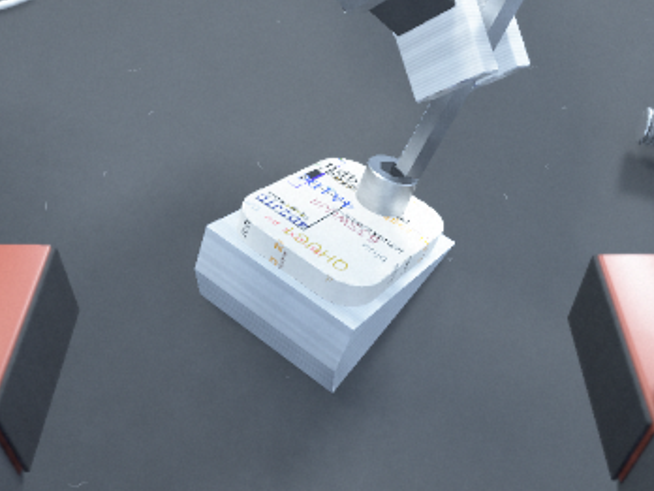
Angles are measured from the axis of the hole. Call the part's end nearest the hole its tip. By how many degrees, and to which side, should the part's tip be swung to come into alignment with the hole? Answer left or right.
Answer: 5 degrees, right

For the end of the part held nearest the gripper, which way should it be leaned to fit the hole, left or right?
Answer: left

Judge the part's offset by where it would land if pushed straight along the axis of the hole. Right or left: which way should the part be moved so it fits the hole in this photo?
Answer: left
